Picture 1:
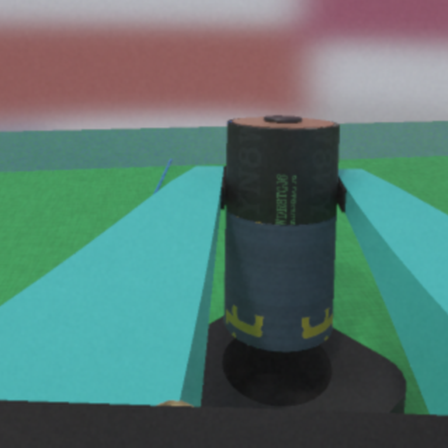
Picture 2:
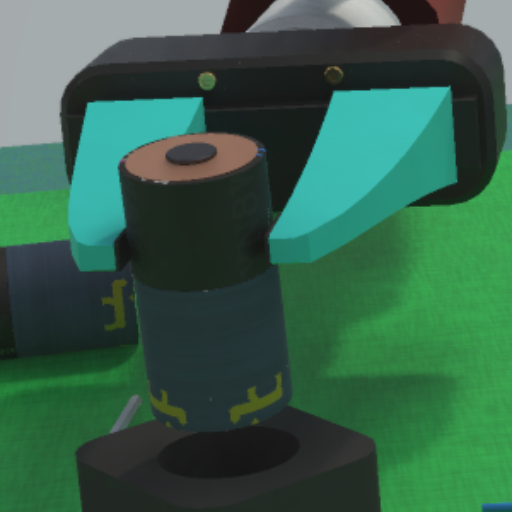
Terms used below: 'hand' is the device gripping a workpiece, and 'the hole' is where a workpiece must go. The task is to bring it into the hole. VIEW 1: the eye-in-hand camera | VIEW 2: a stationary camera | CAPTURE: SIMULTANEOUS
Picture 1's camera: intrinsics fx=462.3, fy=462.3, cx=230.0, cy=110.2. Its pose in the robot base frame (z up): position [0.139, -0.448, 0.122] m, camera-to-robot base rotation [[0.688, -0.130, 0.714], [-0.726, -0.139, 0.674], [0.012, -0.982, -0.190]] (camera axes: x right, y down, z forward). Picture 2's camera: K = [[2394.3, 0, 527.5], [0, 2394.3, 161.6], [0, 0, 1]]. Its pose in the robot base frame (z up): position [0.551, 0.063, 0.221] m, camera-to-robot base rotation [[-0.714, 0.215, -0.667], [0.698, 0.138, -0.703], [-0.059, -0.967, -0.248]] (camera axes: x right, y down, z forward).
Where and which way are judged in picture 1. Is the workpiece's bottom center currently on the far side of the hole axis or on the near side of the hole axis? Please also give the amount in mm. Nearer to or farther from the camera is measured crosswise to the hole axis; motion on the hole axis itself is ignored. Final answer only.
1.5 mm to the far side

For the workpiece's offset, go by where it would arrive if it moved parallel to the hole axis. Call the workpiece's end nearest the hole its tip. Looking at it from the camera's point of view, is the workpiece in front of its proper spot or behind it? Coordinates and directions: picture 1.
behind

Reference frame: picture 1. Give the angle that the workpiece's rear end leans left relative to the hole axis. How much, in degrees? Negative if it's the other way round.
0

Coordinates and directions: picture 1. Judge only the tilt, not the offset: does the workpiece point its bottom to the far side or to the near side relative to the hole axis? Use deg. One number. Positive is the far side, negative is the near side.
-6

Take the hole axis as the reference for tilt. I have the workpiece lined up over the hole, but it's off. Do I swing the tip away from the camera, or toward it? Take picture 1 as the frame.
Away from the camera.
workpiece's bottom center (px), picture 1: (277, 320)
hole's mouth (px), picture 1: (276, 362)
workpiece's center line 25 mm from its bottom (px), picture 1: (279, 240)
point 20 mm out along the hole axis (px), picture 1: (278, 303)
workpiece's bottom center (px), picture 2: (222, 400)
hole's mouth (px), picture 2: (228, 451)
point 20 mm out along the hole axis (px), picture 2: (221, 371)
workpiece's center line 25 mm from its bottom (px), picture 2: (210, 303)
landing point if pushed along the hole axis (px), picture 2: (227, 454)
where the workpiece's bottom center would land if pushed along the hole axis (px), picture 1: (276, 358)

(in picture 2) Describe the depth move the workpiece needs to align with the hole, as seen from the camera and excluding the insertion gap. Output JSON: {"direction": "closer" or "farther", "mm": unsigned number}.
{"direction": "farther", "mm": 1.5}
